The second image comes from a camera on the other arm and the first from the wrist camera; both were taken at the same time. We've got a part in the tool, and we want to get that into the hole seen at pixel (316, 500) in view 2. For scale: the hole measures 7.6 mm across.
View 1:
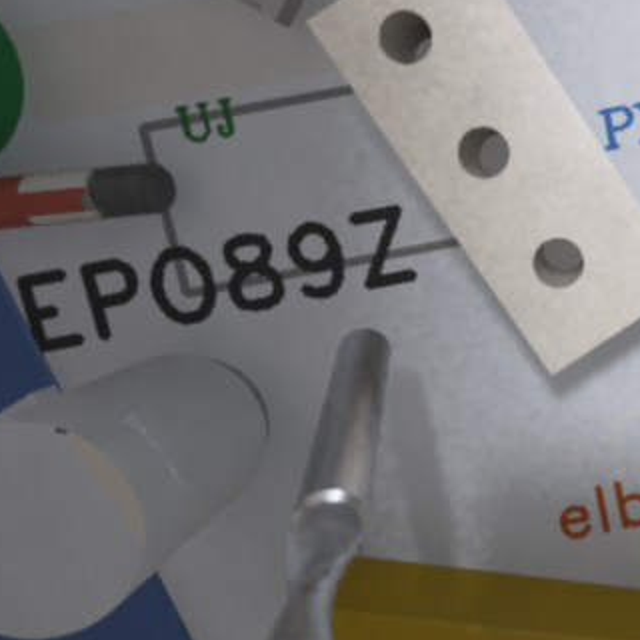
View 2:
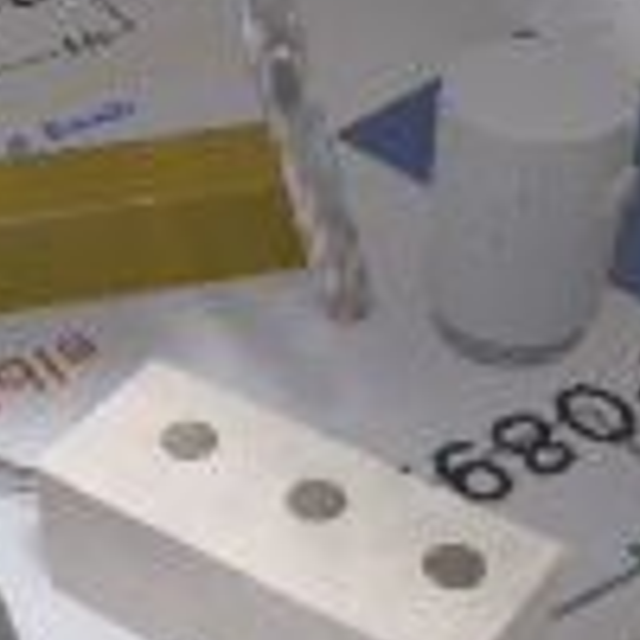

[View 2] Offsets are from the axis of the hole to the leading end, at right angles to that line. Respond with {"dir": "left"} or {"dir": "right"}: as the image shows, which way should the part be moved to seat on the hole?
{"dir": "left"}
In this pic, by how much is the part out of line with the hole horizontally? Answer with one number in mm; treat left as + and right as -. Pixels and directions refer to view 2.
-4 mm
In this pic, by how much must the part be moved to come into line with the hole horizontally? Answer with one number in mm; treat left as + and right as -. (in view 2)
+4 mm
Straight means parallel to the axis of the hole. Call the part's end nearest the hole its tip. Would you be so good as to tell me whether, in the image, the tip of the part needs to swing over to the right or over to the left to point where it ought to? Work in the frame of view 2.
It needs to swing 16° over to the left.
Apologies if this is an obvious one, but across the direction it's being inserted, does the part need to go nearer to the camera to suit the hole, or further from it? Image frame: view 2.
nearer
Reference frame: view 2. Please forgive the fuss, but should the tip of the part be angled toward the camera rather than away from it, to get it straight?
No
